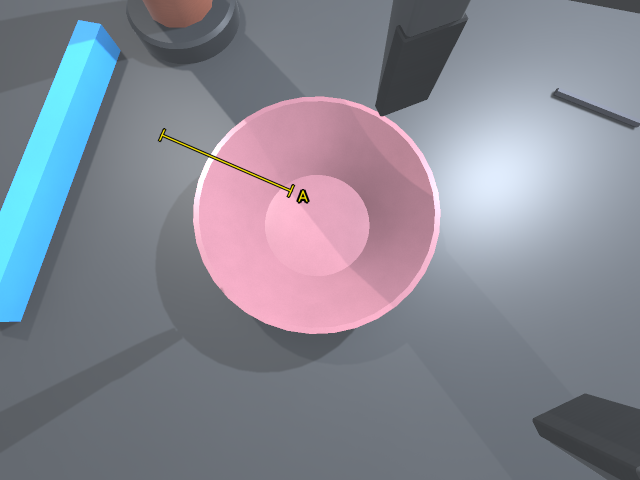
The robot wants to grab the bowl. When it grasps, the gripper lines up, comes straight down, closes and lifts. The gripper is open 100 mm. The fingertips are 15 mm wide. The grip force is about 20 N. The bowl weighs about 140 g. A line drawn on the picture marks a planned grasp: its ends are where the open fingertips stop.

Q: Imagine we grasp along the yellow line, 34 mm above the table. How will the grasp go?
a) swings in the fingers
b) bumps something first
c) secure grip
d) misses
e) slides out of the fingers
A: a
